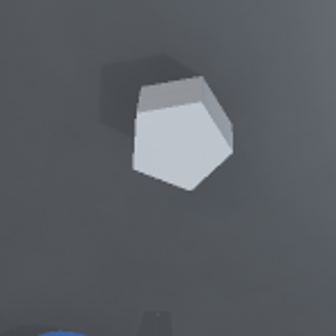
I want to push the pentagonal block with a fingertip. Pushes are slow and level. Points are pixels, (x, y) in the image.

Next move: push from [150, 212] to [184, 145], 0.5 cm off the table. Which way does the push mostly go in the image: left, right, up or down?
up

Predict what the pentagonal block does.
It slides, and turns counterclockwise by about 20° (seen from above).
